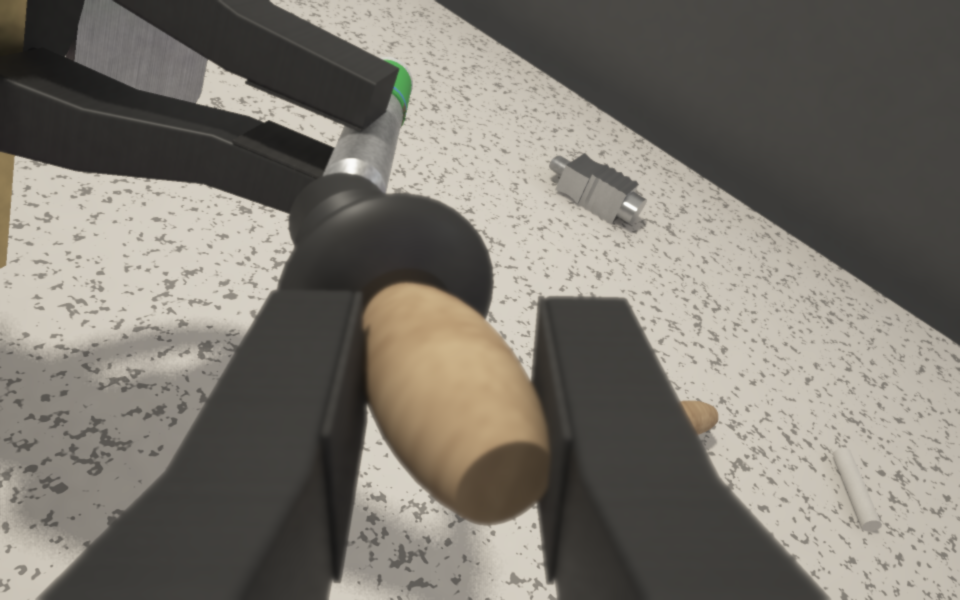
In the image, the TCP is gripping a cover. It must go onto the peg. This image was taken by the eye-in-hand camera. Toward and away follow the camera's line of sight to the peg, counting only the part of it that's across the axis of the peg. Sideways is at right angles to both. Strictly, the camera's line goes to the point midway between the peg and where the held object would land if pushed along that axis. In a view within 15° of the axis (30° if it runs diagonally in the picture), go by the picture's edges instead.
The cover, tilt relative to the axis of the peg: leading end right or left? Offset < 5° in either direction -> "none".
Left
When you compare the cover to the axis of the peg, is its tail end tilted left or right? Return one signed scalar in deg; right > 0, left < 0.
19
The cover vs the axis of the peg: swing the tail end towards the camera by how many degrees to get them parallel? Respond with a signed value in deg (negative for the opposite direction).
-8
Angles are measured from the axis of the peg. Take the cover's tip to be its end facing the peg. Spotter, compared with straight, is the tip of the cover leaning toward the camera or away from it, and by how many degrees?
Away from the camera, 8°
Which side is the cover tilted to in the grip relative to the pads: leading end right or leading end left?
Left
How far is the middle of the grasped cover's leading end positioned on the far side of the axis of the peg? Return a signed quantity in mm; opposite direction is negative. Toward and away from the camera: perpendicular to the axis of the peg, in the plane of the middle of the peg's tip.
-1.4
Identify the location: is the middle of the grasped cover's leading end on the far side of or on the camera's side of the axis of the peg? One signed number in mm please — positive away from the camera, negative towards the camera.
-1.4
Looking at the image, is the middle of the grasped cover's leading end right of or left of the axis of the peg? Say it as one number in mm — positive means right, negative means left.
-0.5
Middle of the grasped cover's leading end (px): (340,221)
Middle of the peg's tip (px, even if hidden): (351,194)
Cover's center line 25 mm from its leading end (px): (384,292)
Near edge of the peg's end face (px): (358,175)
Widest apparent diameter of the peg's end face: 44 px
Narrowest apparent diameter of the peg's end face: 39 px
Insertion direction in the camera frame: [-0.02, -0.50, 0.87]
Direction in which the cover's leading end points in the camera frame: [-0.38, -0.45, 0.81]
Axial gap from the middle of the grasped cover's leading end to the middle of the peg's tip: 14.6 mm
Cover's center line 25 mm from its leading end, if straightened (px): (313,300)
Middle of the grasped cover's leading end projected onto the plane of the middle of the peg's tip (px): (351,186)
